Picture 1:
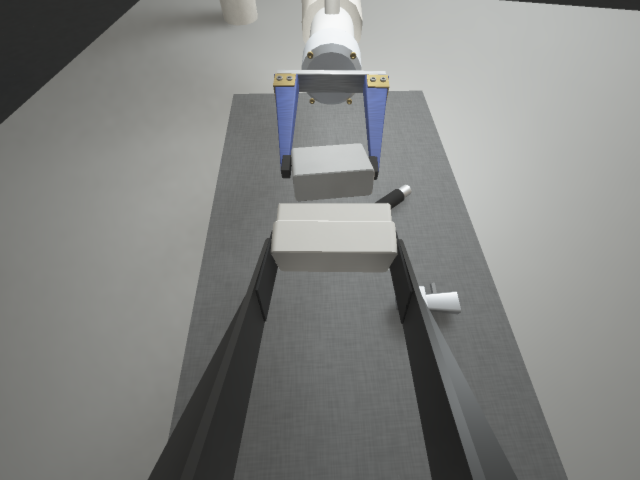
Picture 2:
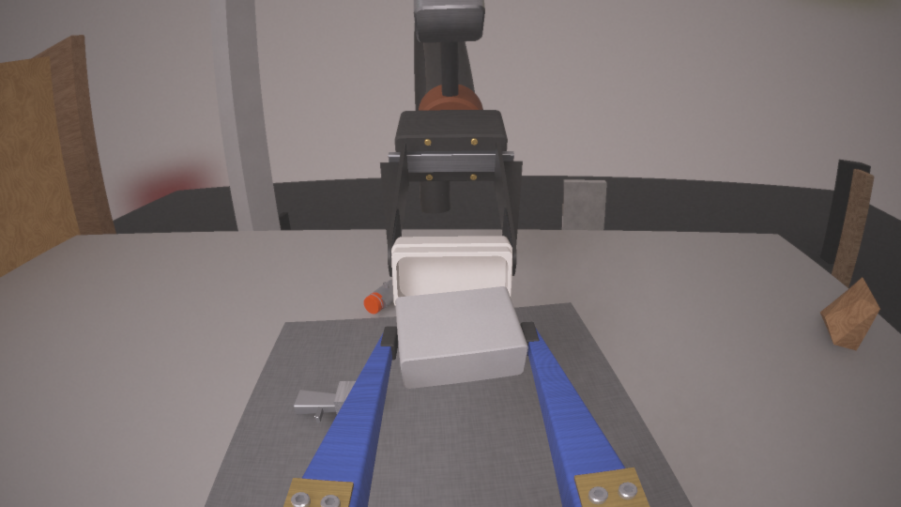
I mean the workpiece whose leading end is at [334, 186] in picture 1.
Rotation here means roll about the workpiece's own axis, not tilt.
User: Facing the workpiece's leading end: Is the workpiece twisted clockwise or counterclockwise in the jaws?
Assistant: counterclockwise
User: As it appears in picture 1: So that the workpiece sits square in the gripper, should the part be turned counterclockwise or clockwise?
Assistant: clockwise
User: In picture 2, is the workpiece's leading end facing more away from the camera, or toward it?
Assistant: away
